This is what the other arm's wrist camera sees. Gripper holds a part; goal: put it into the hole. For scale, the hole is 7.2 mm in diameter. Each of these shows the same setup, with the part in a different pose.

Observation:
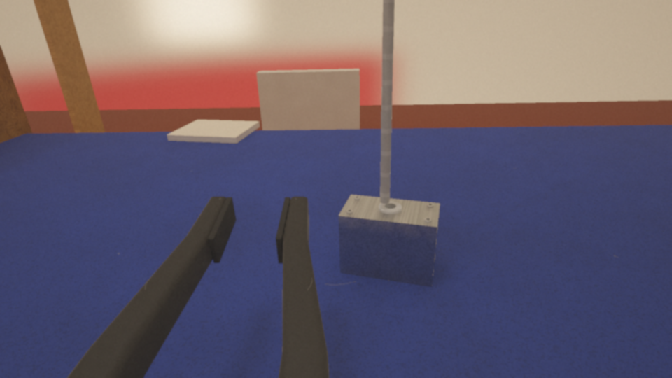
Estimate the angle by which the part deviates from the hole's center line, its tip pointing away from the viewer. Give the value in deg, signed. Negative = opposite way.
0
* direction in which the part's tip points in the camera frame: [0.03, 0.91, 0.42]

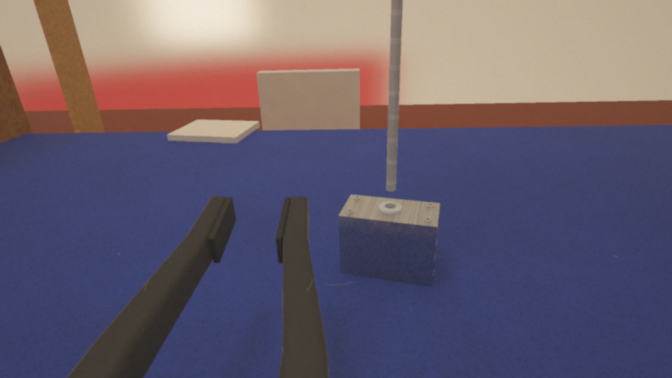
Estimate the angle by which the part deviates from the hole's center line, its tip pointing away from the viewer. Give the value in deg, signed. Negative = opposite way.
0
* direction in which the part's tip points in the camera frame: [0.03, 0.91, 0.42]

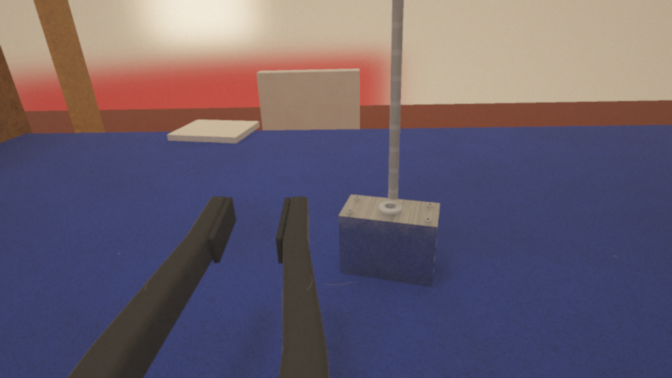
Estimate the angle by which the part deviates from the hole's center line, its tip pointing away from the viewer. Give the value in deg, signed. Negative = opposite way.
+1
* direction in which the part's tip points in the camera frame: [0.04, 0.90, 0.42]

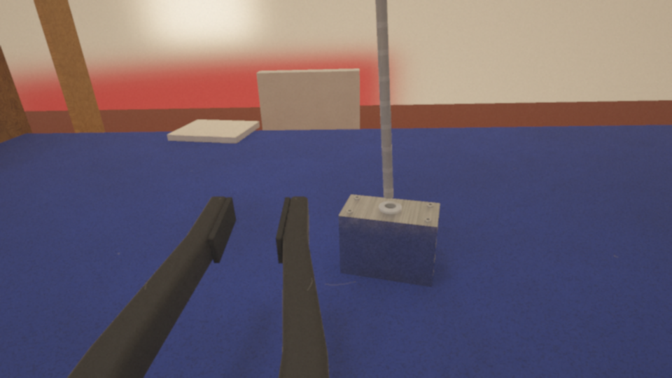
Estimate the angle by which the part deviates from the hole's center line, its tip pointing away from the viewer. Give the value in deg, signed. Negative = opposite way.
+2
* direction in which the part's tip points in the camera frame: [0.09, 0.89, 0.44]

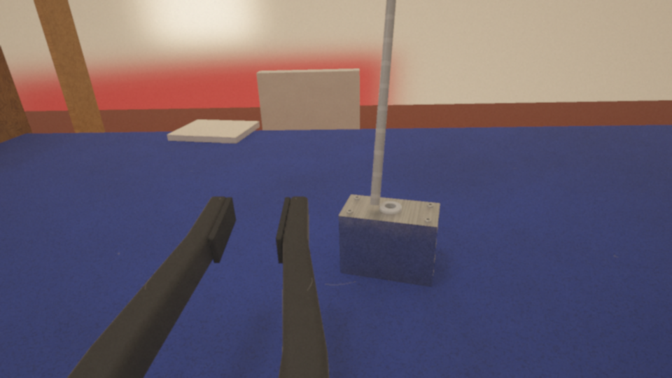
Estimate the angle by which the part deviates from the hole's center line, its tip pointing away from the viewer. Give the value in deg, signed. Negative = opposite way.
-20
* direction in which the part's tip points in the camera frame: [-0.07, 0.99, 0.09]
